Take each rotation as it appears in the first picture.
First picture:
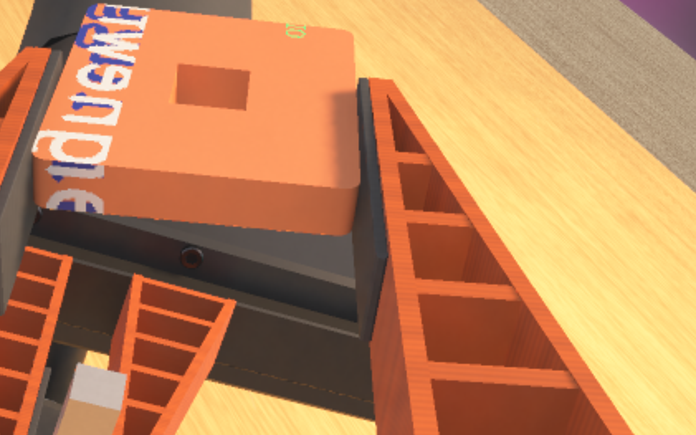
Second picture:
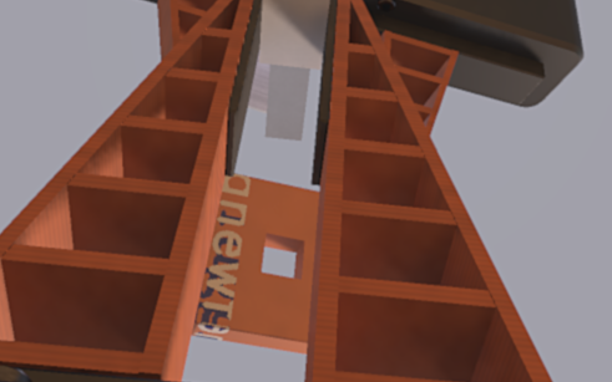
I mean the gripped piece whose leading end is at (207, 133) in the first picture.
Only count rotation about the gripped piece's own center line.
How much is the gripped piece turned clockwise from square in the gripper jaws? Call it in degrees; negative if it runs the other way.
1
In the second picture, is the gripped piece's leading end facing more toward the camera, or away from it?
Toward
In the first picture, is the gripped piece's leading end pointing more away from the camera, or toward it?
Away
